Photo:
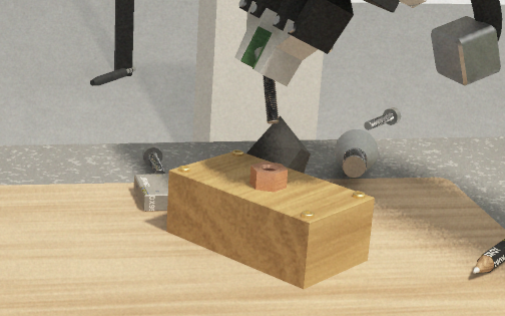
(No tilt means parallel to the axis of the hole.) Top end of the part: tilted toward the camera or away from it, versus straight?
Away

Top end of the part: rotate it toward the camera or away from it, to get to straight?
Toward

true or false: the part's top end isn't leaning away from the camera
false

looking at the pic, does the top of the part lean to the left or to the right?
left
